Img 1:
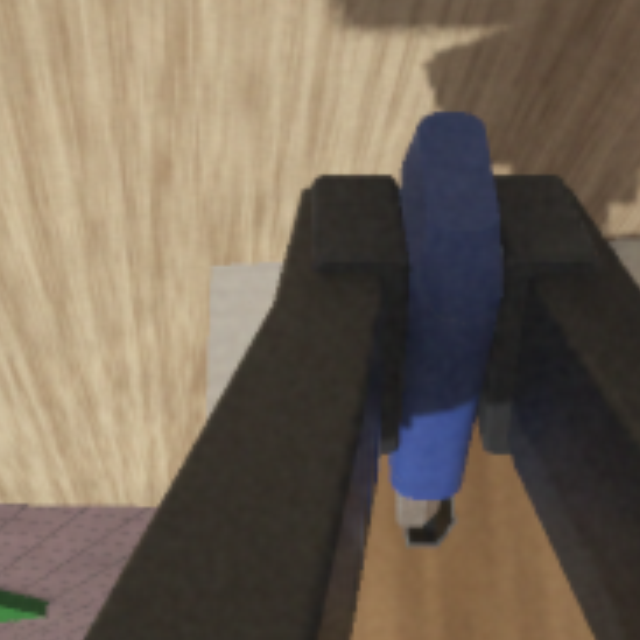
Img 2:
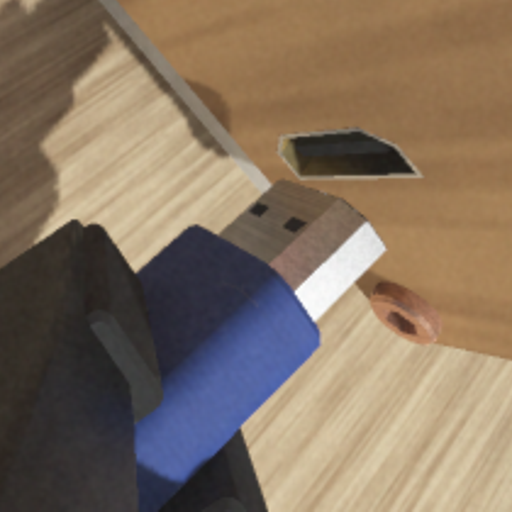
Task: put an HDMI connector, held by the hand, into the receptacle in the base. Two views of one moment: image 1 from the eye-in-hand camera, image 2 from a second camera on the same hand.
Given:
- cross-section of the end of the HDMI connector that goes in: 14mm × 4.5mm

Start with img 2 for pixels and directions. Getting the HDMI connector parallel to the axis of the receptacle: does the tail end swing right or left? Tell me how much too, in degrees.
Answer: right, 13.2°
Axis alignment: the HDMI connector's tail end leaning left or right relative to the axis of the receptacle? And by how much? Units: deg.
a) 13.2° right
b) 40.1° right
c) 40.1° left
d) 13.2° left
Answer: d
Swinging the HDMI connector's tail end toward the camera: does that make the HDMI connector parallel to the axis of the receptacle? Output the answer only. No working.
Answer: yes
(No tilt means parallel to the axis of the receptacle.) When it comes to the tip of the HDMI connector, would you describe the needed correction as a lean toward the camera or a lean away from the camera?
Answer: Away
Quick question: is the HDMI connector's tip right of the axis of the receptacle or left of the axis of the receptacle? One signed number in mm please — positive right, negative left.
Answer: 1
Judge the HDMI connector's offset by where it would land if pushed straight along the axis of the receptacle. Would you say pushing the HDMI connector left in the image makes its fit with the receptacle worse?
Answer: No
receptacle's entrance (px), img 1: (427, 480)
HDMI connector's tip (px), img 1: (414, 471)
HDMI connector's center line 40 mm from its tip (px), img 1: (450, 212)
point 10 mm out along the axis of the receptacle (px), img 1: (426, 454)
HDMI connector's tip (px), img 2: (323, 206)
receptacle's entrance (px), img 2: (336, 155)
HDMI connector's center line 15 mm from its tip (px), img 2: (200, 322)
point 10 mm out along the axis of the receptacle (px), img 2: (284, 238)
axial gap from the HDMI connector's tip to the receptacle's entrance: 5 mm
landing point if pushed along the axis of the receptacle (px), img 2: (348, 165)
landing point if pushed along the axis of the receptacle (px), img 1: (415, 484)
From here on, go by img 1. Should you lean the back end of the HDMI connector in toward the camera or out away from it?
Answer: toward
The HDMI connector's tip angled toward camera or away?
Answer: toward
